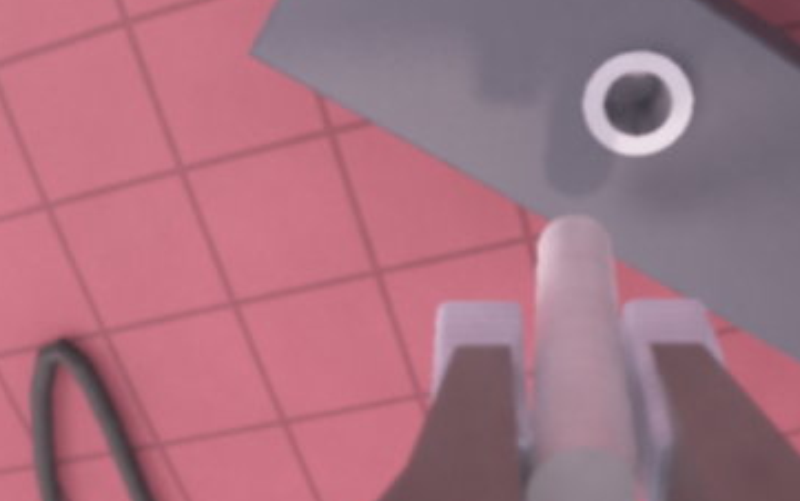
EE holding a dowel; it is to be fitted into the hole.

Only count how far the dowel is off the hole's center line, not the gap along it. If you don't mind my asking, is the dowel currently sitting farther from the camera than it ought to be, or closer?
farther

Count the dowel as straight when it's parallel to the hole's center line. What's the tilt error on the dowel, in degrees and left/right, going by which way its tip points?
2° right

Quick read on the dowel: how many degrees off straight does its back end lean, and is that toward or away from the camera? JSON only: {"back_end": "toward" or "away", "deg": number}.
{"back_end": "toward", "deg": 7}

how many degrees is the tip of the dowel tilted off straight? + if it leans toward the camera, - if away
-7°

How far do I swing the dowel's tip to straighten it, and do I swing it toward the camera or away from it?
7°, toward the camera

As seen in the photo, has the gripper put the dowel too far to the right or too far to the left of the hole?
It has put it too far to the left.
